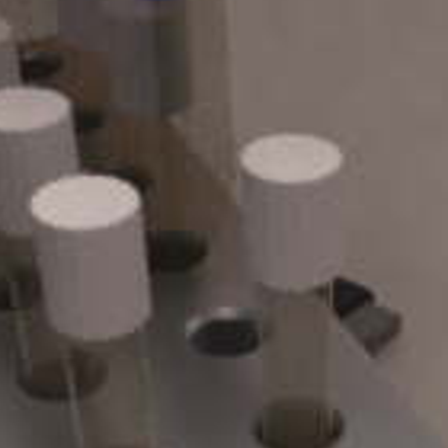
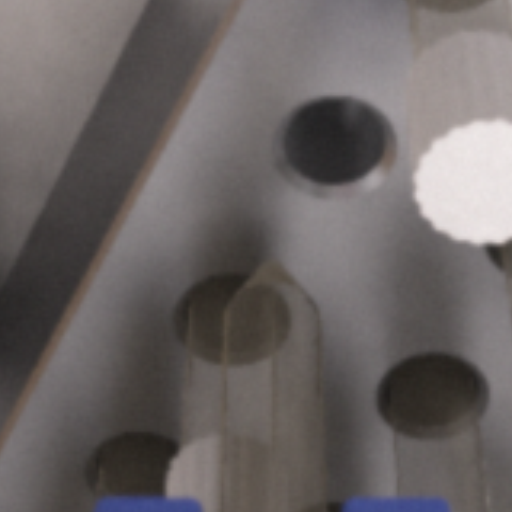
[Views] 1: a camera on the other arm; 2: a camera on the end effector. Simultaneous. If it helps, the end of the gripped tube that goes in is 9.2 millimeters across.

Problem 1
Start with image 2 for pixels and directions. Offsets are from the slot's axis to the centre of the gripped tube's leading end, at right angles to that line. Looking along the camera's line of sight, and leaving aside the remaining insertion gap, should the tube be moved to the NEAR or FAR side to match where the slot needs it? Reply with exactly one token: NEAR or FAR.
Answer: NEAR
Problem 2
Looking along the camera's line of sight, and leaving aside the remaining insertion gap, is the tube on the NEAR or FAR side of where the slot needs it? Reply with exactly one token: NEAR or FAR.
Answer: FAR
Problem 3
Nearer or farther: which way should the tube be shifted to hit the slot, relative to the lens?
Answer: Nearer
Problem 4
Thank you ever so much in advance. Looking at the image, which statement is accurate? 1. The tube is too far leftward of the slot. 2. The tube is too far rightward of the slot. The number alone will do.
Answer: 1
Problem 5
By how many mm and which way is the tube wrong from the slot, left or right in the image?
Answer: 6 mm left
